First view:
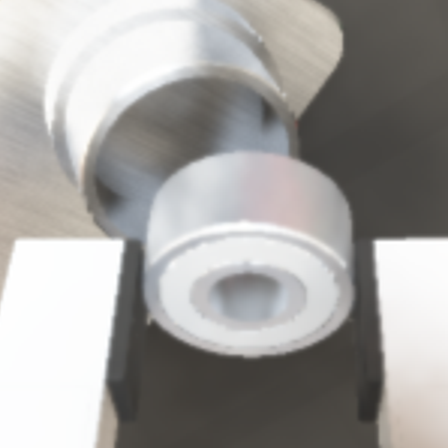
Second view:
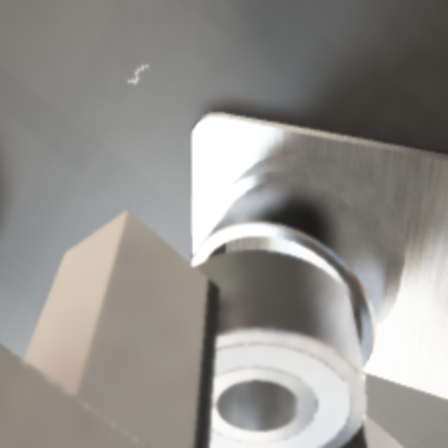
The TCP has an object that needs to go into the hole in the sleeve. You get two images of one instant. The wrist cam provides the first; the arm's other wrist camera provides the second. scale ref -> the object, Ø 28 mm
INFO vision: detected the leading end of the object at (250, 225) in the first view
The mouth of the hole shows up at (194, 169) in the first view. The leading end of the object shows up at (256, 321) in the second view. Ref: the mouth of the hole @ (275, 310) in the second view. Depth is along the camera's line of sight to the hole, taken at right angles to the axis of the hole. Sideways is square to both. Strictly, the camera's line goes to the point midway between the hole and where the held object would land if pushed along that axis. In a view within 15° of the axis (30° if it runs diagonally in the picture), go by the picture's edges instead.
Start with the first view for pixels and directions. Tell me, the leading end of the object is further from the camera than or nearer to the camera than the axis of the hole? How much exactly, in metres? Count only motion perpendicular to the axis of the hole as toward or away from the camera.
Further, 0.0057 m

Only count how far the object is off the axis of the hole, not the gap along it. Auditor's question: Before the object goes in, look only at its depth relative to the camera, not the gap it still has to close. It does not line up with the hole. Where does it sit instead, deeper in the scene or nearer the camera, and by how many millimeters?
Deeper in the scene, 5.7 mm
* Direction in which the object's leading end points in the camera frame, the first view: [0.01, -0.80, 0.59]
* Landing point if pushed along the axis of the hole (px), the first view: (230, 187)
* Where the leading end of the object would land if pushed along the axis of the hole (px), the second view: (277, 277)
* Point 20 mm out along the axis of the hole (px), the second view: (228, 412)

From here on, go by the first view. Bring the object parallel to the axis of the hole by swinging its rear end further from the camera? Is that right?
No

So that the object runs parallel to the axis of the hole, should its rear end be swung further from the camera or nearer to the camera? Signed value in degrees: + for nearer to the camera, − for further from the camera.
+5
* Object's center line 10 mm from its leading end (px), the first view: (249, 281)
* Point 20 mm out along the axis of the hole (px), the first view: (233, 251)

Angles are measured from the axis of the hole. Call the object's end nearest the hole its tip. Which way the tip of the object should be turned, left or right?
It should be turned to the left.

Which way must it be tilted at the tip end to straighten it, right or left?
left
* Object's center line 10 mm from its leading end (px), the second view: (257, 386)

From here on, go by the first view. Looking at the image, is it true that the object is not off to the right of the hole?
No

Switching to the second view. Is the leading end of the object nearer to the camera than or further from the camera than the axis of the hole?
Nearer
